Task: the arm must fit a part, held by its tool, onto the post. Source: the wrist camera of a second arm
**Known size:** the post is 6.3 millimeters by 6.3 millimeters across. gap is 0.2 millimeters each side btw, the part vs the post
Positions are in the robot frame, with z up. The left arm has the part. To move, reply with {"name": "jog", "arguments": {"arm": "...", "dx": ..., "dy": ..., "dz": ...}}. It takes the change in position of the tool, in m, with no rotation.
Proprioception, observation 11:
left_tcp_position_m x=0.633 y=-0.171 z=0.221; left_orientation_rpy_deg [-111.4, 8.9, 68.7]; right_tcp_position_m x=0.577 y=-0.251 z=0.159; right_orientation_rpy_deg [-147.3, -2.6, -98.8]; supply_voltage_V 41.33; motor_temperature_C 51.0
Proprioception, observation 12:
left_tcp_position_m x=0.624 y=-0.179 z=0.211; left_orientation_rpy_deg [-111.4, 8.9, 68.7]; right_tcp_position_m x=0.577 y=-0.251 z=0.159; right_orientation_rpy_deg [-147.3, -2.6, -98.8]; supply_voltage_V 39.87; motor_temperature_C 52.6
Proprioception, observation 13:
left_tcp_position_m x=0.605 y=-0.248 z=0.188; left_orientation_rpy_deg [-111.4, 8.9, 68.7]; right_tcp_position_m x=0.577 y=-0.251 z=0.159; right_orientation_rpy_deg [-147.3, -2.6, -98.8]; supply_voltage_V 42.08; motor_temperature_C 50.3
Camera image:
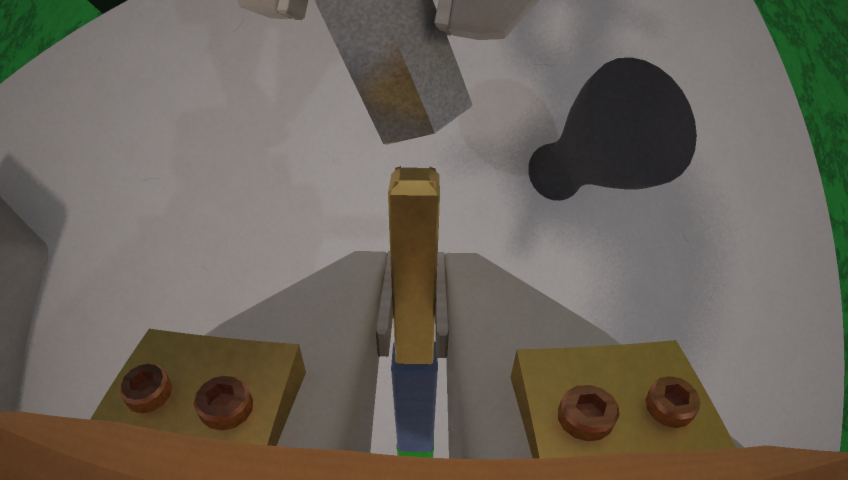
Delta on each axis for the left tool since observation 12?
x=-0.019 y=-0.069 z=-0.023
